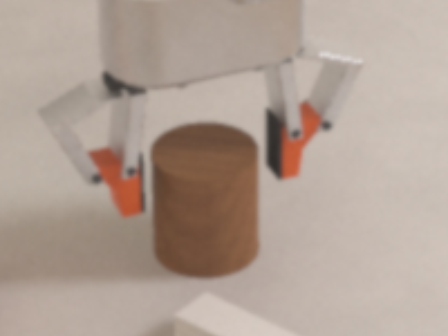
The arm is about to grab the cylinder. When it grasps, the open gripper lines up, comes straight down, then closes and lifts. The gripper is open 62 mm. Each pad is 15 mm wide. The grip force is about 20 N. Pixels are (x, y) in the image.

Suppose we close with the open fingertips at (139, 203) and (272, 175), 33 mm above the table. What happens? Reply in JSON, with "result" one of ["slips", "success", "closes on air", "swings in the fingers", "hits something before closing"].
{"result": "success"}
